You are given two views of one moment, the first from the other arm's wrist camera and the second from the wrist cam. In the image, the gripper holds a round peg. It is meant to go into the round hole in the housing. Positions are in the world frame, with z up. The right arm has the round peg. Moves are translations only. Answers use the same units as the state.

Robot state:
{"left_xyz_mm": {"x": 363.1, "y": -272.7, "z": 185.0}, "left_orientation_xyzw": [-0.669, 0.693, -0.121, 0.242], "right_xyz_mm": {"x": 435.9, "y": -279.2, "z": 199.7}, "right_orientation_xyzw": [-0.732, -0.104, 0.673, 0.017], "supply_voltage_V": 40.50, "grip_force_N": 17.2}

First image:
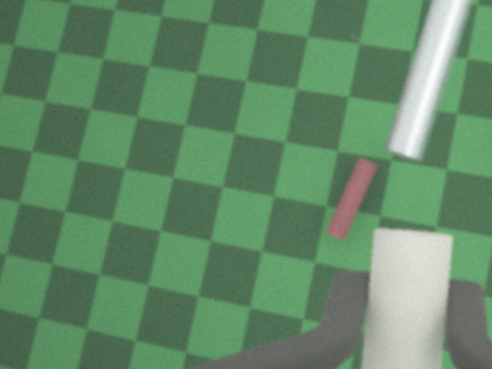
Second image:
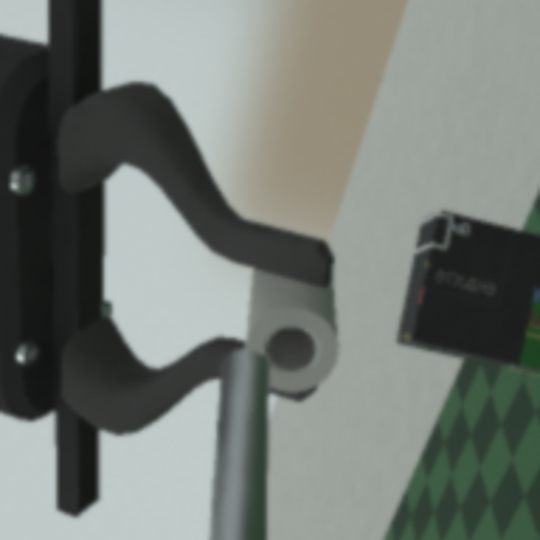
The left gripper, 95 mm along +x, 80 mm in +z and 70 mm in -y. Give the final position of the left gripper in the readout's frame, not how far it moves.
{"x": 458.1, "y": -342.7, "z": 265.0}
